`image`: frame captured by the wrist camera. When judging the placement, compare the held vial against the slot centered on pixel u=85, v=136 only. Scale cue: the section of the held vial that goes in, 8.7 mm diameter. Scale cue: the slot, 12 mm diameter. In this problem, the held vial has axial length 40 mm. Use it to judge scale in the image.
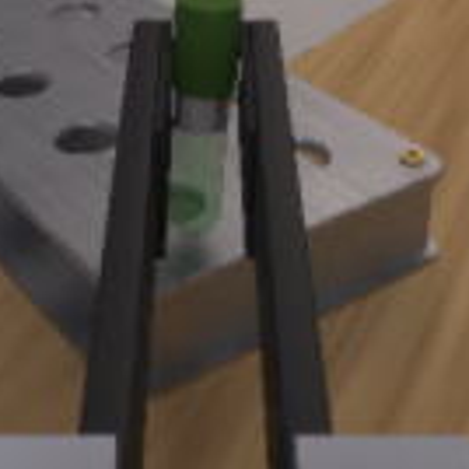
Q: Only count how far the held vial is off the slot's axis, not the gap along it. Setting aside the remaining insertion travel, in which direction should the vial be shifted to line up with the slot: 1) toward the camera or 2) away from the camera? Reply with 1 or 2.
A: 2
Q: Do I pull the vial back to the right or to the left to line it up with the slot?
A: left
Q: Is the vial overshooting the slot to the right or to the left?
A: right
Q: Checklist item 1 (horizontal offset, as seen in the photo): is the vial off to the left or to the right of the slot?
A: Right
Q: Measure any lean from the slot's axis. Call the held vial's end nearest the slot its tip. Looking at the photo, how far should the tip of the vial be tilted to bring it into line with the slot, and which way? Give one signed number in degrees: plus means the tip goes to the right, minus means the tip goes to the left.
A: 4°
